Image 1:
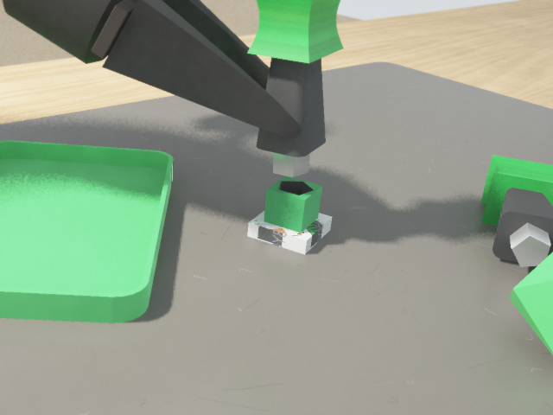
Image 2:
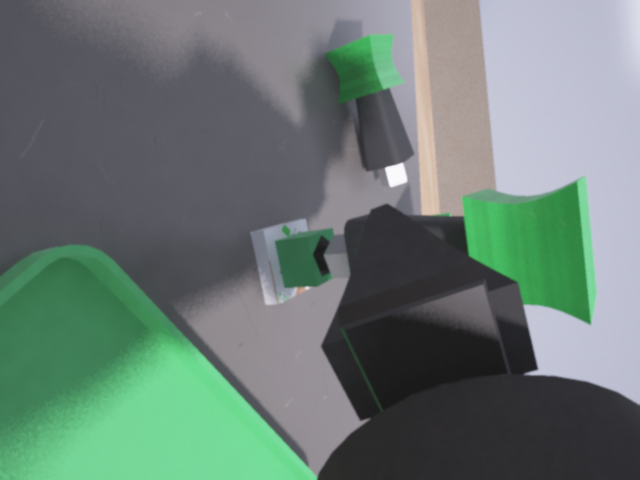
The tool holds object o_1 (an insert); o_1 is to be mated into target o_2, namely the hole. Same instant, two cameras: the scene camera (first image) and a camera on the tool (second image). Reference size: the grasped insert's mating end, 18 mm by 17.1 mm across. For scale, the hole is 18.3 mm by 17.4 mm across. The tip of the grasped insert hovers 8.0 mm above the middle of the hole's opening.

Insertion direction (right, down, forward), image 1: [-0.10, 0.90, 0.42]
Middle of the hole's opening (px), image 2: [325, 256]
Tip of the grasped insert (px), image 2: [336, 257]

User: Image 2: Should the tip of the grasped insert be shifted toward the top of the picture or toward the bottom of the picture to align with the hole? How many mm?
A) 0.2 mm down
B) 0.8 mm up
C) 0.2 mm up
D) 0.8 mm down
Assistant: B

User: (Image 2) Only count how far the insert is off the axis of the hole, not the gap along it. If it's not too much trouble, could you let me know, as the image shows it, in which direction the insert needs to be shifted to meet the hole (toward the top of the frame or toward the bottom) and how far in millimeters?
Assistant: Toward the top of the frame, 0.8 mm
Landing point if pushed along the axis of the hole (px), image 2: [320, 258]

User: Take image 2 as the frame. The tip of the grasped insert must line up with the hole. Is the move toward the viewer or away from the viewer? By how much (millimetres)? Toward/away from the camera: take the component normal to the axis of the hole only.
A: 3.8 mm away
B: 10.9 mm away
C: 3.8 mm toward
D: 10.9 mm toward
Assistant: A
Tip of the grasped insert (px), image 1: [289, 170]

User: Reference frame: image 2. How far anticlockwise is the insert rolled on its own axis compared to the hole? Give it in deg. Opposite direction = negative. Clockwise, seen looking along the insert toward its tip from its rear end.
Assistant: -1
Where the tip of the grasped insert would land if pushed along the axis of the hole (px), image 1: [288, 185]
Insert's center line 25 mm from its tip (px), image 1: [292, 122]

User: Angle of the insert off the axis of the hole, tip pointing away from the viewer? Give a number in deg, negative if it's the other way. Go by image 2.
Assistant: 2

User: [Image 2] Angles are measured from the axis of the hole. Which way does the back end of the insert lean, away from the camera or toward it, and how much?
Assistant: Toward the camera, 2 degrees.
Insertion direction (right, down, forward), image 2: [-0.82, 0.09, 0.56]
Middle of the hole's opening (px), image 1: [295, 187]
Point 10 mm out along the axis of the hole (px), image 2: [344, 254]
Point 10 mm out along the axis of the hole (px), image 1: [297, 168]

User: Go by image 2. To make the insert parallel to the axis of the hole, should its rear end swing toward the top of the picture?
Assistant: Yes

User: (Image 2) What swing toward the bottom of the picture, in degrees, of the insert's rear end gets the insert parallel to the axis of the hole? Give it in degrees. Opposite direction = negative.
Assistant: -2

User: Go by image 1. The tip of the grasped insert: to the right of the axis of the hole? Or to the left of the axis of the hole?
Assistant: Left

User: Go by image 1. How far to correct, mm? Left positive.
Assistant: -3.6 mm
